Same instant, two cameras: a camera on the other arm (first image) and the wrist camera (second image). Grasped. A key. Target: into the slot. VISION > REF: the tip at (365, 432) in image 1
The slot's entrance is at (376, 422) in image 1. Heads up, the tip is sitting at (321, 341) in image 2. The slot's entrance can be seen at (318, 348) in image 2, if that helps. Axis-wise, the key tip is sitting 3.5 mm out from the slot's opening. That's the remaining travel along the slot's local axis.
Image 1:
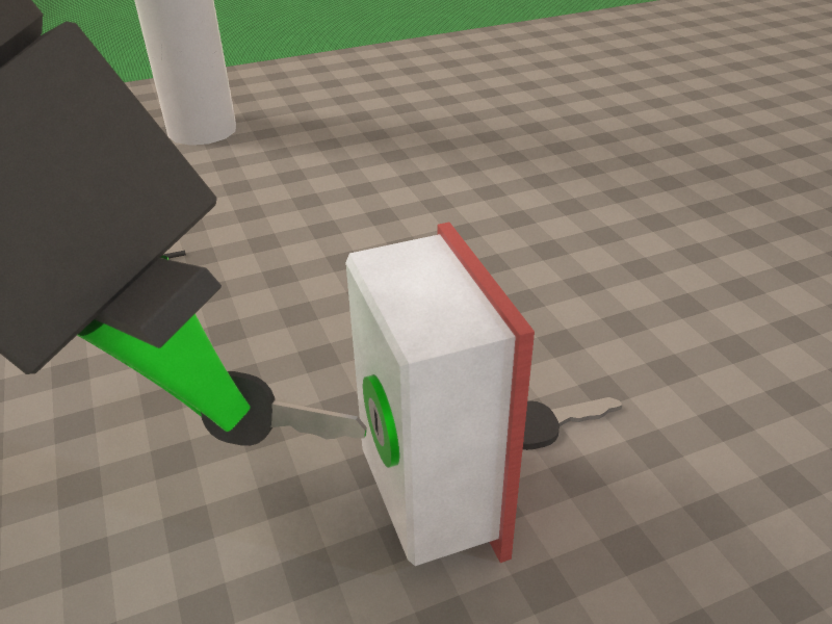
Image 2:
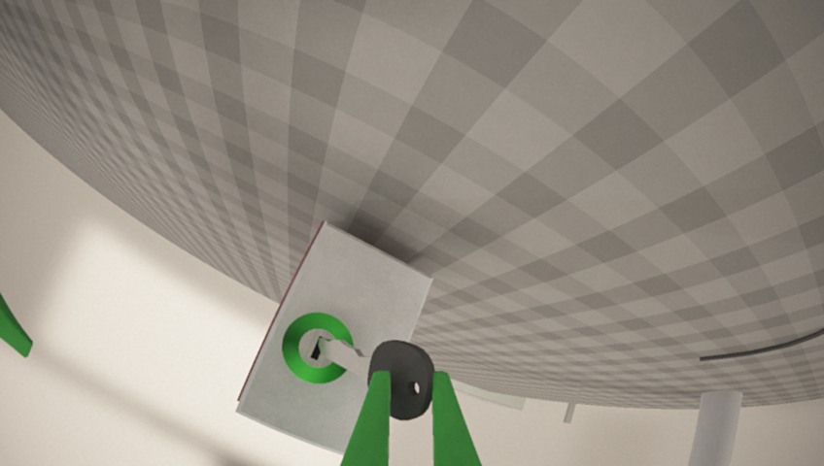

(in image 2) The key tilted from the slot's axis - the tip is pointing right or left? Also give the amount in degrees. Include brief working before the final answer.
Tip at (321, 341)
30 mm back along its center line: (378, 370)
If it were straight, that would be at (334, 342)
The difference has a component of 47.9 px right
At about 3.49 px/mm, that's 47.9 / 3.49 = 13.7 mm
Its back end leans asin(13.7 / 30) = 27° that way, so its tip points left
Final answer: left, 27°
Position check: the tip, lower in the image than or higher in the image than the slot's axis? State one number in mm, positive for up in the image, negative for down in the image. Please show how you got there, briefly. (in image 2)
Tip at (321, 341), slot at (318, 348)
Gap along the axis ≈ 3.5 mm
Pushed straight in, it lands at (320, 340)
Its miss has a component of 7.4 px up in the image
Scale that way ≈ 2.7 px/mm
Offset = 7.4 / 2.7 = 2.7 mm
Final answer: +2.7
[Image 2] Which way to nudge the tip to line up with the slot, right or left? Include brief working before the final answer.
Tip at (321, 341), slot at (318, 348)
Gap along the axis ≈ 3.5 mm
Pushed straight in, it lands at (320, 340)
Its miss has a component of 1.8 px right
Scale that way ≈ 2.71 px/mm
Offset = 1.8 / 2.71 = 0.7 mm
Final answer: left
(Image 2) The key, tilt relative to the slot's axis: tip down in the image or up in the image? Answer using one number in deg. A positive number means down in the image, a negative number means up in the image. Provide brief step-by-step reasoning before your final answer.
Tip at (321, 341)
30 mm back along its center line: (378, 370)
If it were straight, that would be at (334, 342)
The difference has a component of 27.3 px down in the image
At about 3.5 px/mm, that's 27.3 / 3.5 = 7.8 mm
Its back end leans asin(7.8 / 30) = 15° that way, so its tip points up in the image
Final answer: -15
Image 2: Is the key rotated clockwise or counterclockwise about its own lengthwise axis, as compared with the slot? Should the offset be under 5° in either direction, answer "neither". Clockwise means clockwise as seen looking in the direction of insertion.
counterclockwise
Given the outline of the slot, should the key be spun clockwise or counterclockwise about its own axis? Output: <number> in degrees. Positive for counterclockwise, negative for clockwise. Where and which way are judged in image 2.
-20
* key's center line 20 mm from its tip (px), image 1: (298, 420)
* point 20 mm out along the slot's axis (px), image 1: (308, 440)
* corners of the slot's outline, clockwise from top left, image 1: (374, 407), (377, 414), (378, 436), (375, 429)
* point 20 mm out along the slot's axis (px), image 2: (325, 350)
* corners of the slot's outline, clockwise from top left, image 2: (319, 335), (326, 339), (317, 360), (309, 357)
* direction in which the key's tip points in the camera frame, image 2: [-0.74, -0.05, 0.67]
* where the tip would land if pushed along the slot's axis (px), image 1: (377, 429)
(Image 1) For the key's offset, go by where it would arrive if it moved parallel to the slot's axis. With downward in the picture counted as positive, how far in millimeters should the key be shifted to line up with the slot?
-2.2 mm
